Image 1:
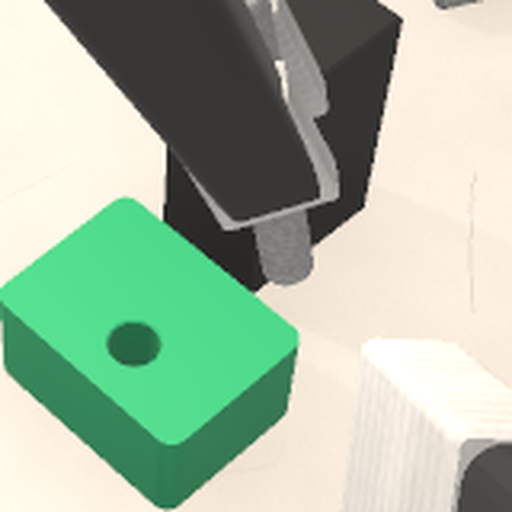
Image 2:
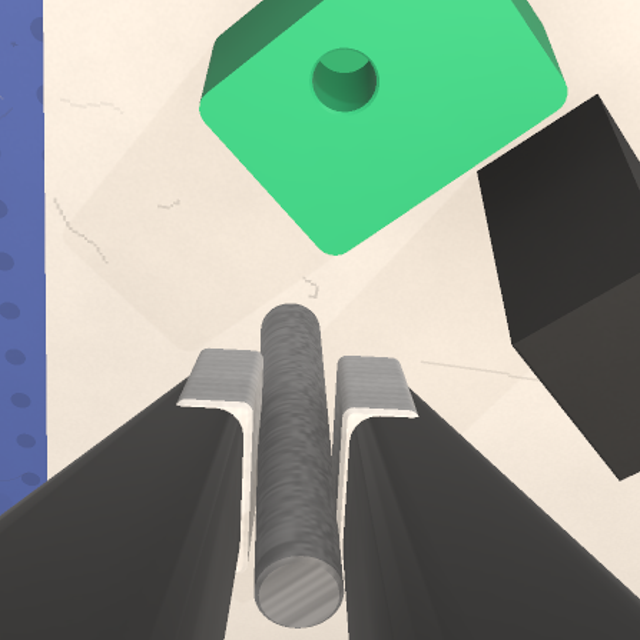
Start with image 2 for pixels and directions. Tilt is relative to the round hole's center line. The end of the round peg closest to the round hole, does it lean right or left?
It leans left.

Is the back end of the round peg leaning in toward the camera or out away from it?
toward

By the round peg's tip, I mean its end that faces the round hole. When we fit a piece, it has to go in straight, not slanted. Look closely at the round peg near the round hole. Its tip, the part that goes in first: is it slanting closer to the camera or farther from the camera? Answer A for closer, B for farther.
B

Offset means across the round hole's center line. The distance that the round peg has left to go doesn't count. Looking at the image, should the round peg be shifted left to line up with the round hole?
No

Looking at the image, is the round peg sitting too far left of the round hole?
Yes

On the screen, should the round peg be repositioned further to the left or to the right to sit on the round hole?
It should be repositioned further to the right.

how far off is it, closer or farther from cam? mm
farther, 25.2 mm

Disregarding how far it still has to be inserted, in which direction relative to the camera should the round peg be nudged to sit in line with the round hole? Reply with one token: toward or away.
toward

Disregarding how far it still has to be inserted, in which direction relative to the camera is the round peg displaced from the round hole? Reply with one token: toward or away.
away
